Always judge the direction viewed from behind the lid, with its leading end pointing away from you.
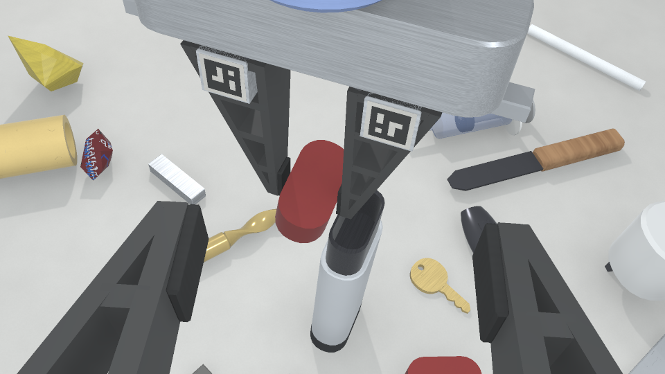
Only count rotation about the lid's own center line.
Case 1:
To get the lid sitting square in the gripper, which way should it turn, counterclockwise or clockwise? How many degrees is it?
Counterclockwise, 1°
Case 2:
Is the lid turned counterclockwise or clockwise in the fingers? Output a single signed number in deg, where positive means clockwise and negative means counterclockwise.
1
